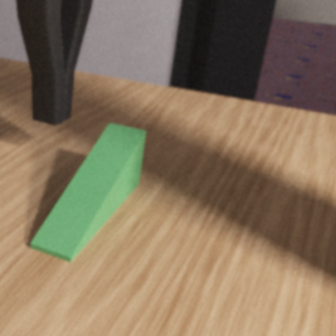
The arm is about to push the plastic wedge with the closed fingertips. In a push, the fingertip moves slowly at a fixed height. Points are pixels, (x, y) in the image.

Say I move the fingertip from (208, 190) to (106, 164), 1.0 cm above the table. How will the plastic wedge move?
It slides, and turns counterclockwise by about 30° (seen from above).
